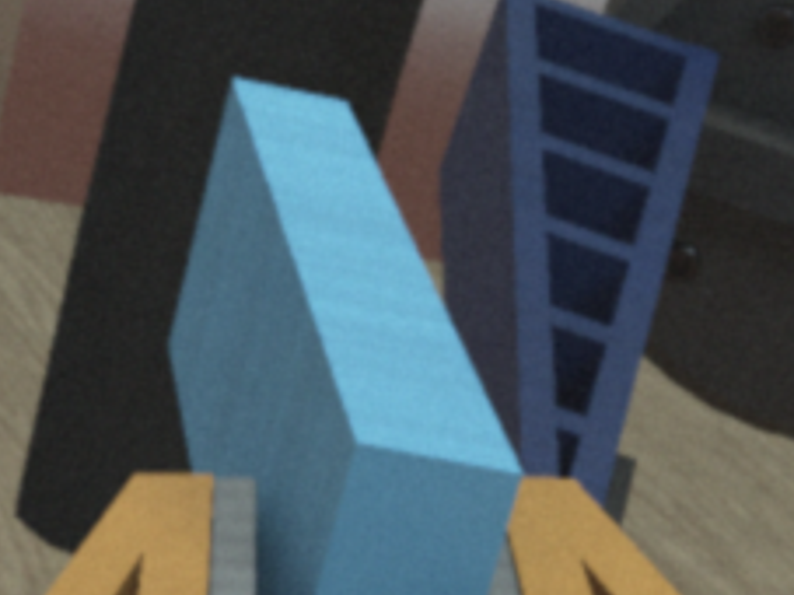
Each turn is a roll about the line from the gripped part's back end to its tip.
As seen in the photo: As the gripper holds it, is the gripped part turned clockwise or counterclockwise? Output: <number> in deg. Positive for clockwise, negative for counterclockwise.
+13
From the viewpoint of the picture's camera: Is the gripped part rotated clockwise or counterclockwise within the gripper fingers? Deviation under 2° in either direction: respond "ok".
clockwise
